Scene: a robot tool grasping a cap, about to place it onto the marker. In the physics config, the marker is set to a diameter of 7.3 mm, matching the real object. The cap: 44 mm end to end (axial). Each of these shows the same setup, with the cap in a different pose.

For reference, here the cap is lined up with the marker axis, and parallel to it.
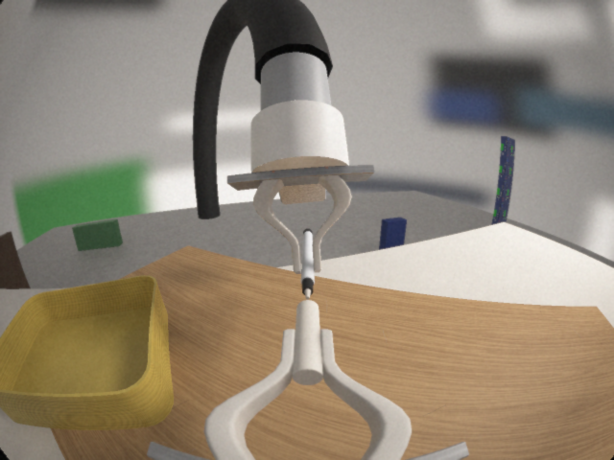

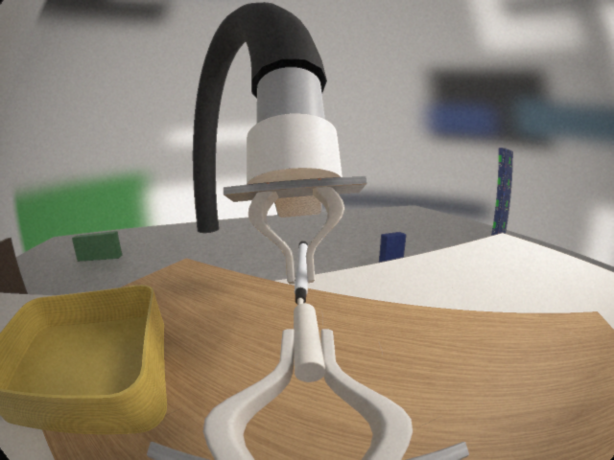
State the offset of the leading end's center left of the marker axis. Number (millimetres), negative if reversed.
-2.4

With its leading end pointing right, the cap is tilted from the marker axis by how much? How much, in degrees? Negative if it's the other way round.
-3

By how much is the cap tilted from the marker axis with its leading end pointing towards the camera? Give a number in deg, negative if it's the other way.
-4
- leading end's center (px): (304, 312)
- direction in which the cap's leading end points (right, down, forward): [-0.07, -0.19, 0.98]

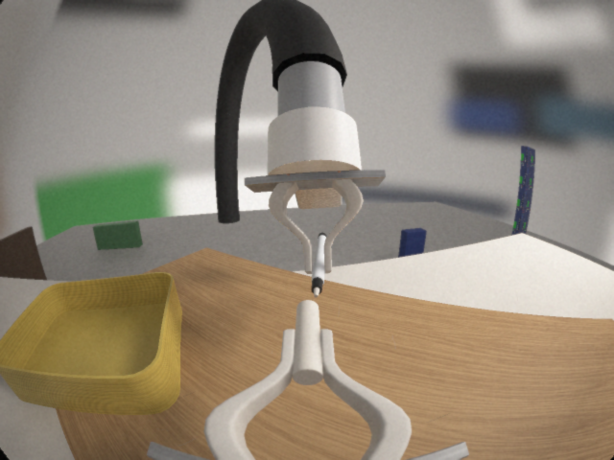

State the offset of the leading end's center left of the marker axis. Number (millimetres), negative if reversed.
3.6

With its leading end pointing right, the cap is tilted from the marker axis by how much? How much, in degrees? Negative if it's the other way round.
-5

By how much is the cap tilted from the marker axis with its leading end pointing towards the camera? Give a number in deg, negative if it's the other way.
2
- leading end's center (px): (307, 308)
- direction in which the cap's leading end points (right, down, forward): [-0.01, -0.32, 0.95]

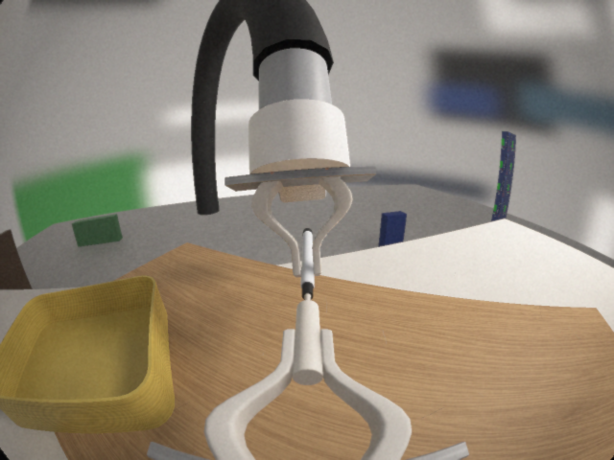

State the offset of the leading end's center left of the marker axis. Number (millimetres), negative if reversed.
0.0

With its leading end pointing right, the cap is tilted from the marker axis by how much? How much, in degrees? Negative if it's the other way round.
0

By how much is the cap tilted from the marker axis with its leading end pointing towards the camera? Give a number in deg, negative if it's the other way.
-2
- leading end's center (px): (307, 308)
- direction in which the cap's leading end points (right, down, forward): [-0.01, -0.32, 0.95]

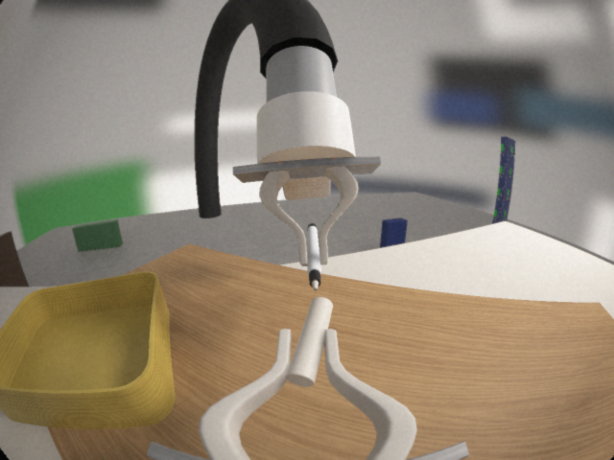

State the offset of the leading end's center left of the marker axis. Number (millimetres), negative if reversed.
-2.8

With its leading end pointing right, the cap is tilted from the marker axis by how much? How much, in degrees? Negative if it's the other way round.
14

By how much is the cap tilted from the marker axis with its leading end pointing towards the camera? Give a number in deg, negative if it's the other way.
9
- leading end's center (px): (321, 304)
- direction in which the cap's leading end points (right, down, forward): [0.23, -0.45, 0.86]
